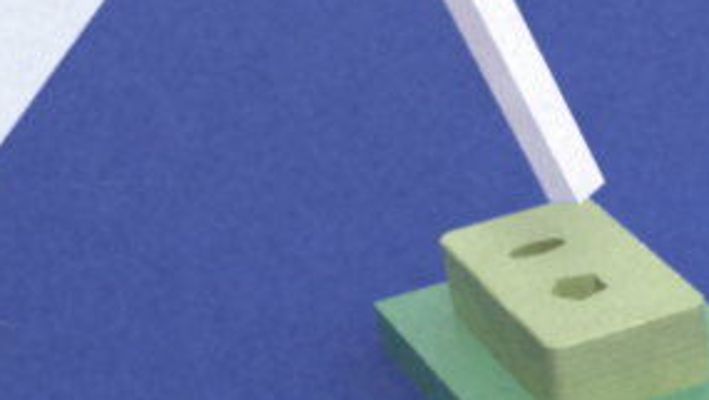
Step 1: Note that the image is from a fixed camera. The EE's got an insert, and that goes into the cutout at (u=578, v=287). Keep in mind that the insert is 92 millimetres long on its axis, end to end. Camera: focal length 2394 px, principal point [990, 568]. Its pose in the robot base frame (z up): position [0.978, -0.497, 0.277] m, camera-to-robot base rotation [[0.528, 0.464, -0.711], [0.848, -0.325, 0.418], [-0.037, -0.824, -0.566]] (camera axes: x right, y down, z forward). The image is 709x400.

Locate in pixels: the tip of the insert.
[578, 190]
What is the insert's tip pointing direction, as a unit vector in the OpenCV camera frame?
[0.30, 0.70, 0.65]
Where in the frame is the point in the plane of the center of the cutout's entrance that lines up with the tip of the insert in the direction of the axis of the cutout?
[597, 318]
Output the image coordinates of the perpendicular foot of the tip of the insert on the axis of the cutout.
[559, 161]
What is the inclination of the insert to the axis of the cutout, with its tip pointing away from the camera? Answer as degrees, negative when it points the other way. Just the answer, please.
5
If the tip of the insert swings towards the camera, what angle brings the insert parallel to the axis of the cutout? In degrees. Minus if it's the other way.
5
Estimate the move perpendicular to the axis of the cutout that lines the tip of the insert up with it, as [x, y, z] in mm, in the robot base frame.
[-16.0, 2.6, 0.0]
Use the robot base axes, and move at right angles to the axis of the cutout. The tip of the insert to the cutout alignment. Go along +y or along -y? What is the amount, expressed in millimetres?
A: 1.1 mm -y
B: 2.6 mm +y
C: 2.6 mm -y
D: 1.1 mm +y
B
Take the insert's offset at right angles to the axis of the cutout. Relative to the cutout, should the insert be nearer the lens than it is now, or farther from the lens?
Farther
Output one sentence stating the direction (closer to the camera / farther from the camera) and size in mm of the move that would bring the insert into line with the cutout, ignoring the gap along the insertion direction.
Move it 15.9 mm farther from the camera.
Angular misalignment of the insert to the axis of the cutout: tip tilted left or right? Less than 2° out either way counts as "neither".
Right
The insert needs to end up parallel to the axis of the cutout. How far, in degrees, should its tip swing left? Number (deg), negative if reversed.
17
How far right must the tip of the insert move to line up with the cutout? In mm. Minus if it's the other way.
-3.1
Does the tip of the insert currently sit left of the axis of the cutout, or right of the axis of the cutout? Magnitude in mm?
Right, 3.1 mm
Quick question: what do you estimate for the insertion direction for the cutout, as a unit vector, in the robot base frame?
[0.00, 0.00, -1.00]
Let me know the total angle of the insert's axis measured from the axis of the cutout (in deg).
18°
